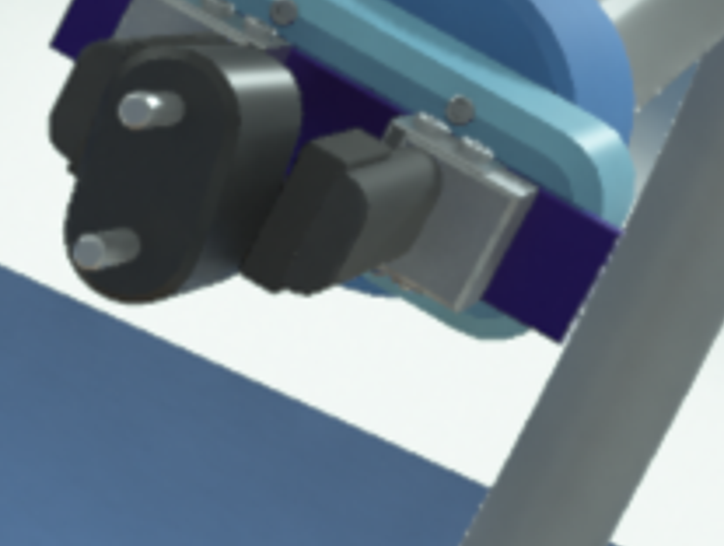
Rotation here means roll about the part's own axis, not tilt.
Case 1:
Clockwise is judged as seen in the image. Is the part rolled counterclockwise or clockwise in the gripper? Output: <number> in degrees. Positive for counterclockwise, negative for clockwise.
10
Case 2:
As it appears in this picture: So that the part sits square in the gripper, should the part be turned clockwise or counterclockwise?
Clockwise
